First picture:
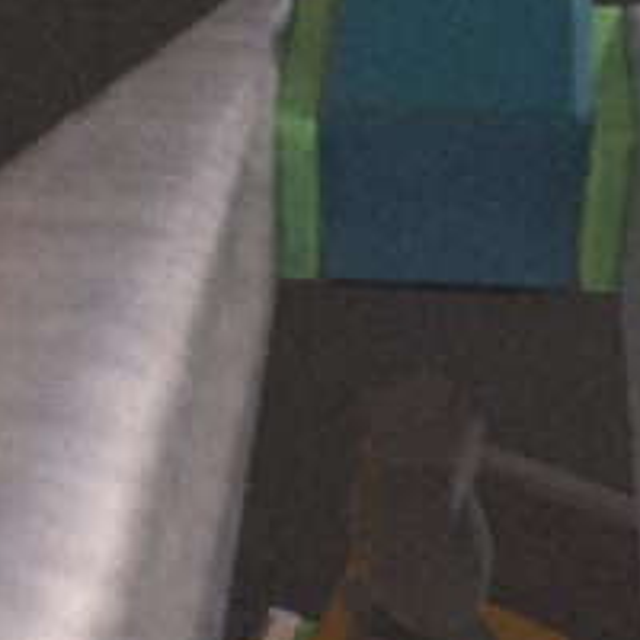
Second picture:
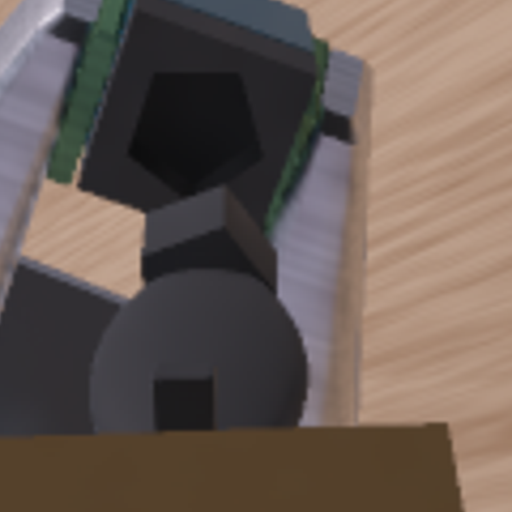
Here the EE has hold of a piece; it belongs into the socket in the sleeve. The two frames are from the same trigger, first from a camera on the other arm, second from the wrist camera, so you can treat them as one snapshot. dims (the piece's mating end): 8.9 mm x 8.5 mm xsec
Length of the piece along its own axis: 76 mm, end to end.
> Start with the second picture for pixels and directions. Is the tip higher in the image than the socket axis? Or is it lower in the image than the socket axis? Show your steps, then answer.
Tip at [205, 250], socket at [195, 133]
Gap along the axis ≈ 20.1 mm
Pushed straight in, it lands at [206, 170]
Its miss has a component of 37.3 px toward the bottom of the picture
Scale that way ≈ 13.92 px/mm
Offset = 37.3 / 13.92 = 2.7 mm
Answer: Lower
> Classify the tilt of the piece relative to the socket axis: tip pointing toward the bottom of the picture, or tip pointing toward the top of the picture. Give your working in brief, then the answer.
Tip at [205, 250]
30 mm back along its center line: [196, 428]
If it were straight, that would be at [203, 410]
The difference has a component of 19.1 px toward the bottom of the picture
At about 17.35 px/mm, that's 19.1 / 17.35 = 1.1 mm
Its tail end leans asin(1.1 / 30) = 2° that way, so its tip points toward the top of the picture
Answer: Up
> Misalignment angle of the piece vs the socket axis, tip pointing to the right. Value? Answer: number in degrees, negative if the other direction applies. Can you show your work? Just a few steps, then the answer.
Tip at [205, 250]
30 mm back along its center line: [196, 428]
If it were straight, that would be at [203, 410]
The difference has a component of 7.1 px to the left
At about 18.12 px/mm, that's 7.1 / 18.12 = 0.4 mm
Its tail end leans asin(0.4 / 30) = 1° that way, so its tip points to the right
Answer: 1
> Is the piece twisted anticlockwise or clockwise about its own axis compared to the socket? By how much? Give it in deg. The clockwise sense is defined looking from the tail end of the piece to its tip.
Anticlockwise, 22°
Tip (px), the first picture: [421, 421]
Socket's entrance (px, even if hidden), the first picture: [449, 253]
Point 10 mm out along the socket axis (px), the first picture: [446, 328]
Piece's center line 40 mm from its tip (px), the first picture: [418, 625]
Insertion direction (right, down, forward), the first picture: [-0.02, -0.55, -0.84]
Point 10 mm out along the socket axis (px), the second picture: [194, 169]
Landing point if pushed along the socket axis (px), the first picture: [422, 283]
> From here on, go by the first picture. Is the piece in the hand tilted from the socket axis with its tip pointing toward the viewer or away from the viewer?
Away
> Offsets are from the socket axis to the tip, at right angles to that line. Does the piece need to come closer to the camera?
No.
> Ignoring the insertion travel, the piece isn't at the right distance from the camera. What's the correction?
Move it farther from the camera.
